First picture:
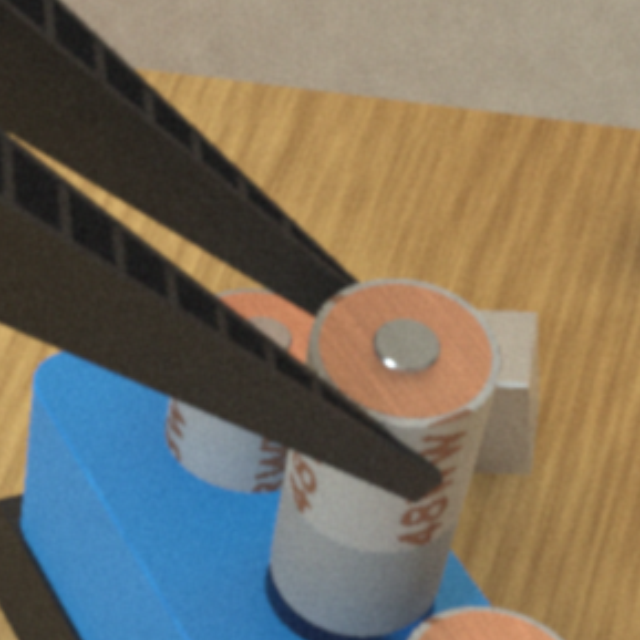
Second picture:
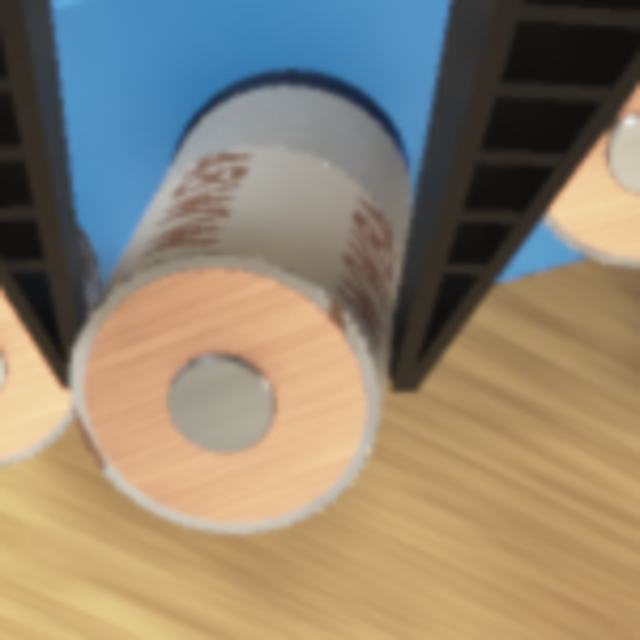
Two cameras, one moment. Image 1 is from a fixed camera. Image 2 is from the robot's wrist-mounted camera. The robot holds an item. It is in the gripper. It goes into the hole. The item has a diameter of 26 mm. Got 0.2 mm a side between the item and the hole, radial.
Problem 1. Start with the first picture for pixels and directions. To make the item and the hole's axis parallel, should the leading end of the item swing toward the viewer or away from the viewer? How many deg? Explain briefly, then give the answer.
Leading end at [355, 566]
50 mm back along its center line: [405, 349]
If it were straight, that would be at [415, 309]
The difference has a component of 37.2 px toward the viewer
At about 4.68 px/mm, that's 37.2 / 4.68 = 7.9 mm
Its rear end leans asin(7.9 / 50) = 9° that way, so its leading end points away from the viewer
=> Toward, 9 degrees
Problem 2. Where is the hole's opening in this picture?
[350, 591]
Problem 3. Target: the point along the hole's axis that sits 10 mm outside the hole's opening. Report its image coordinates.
[360, 545]
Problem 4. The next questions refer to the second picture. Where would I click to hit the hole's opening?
[290, 181]
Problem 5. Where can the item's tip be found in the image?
[291, 200]
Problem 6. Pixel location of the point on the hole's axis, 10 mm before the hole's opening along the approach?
[294, 216]
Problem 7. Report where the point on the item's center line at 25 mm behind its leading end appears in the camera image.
[261, 286]
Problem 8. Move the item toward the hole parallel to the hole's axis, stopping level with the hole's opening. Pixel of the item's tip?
[289, 180]
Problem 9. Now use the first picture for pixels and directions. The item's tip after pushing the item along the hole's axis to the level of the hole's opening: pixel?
[349, 592]
